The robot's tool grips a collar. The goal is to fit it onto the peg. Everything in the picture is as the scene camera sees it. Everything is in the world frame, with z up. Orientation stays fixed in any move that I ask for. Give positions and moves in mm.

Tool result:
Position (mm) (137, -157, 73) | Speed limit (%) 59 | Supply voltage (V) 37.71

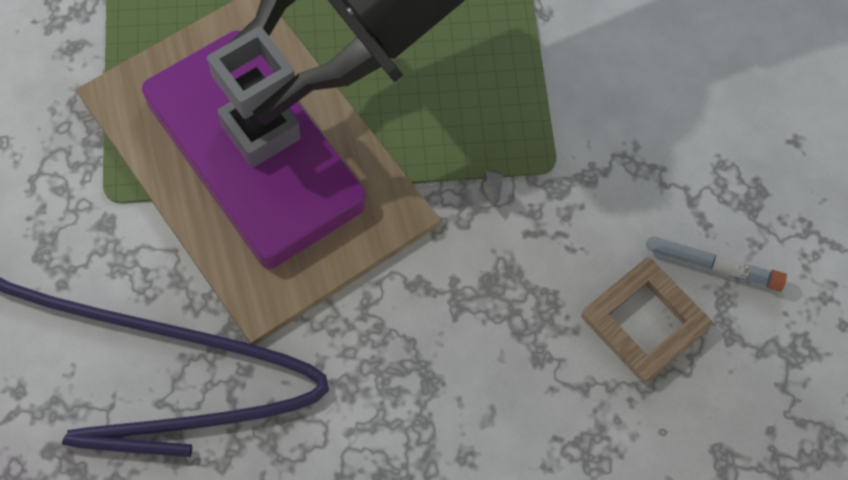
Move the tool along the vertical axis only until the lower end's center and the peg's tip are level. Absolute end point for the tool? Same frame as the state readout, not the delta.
(137, -157, 71)

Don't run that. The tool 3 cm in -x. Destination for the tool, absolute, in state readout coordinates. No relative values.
(107, -157, 73)
